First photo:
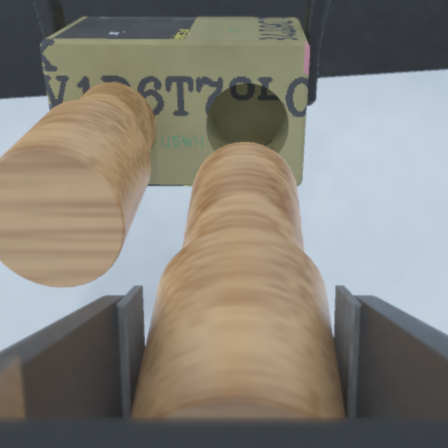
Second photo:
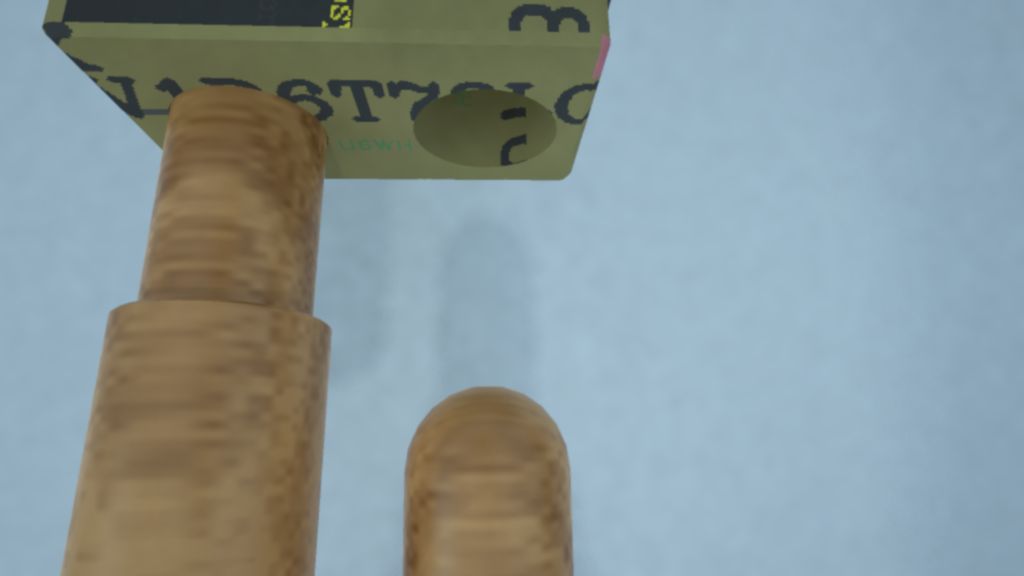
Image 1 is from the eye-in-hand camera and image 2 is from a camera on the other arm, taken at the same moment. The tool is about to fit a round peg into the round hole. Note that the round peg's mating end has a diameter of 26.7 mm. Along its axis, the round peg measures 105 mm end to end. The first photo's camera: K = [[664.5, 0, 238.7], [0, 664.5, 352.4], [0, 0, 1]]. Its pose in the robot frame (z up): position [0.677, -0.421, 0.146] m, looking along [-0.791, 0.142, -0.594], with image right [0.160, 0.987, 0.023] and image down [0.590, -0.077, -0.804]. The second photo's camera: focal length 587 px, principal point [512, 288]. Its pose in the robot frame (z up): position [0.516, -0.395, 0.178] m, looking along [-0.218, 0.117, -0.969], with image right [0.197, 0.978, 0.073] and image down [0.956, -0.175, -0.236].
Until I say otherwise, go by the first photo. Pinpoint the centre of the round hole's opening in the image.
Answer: [247, 127]
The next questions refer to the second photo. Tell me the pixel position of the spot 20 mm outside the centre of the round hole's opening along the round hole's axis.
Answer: [486, 230]
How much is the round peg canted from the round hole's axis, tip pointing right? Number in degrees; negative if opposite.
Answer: -0.1
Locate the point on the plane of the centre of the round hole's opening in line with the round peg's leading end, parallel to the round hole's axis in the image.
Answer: [485, 133]
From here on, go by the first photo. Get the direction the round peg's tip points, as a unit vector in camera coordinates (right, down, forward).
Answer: [0.02, -0.63, 0.78]
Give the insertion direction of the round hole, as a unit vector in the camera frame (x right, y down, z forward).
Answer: [0.02, -0.55, 0.83]
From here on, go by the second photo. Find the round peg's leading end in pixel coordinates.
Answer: [487, 386]
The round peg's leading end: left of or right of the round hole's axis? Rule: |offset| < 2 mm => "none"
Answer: none
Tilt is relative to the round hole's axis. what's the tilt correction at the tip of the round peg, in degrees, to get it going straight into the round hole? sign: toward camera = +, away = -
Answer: -5.7°
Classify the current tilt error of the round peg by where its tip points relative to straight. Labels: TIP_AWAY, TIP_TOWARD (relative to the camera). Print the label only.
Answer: TIP_TOWARD
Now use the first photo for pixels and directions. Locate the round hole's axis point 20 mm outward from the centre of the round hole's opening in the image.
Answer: [246, 144]
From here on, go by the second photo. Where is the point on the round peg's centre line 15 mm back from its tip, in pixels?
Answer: [487, 480]
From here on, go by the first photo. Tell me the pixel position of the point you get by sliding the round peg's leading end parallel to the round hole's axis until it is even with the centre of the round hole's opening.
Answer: [247, 127]
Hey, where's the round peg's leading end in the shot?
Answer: [245, 175]
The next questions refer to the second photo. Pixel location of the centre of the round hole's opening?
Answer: [485, 132]
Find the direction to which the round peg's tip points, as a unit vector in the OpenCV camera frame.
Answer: [-0.02, -0.98, 0.19]
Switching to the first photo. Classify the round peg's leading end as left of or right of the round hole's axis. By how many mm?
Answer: 0.0 mm
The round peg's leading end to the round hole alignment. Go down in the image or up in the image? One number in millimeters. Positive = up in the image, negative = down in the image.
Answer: 0.1
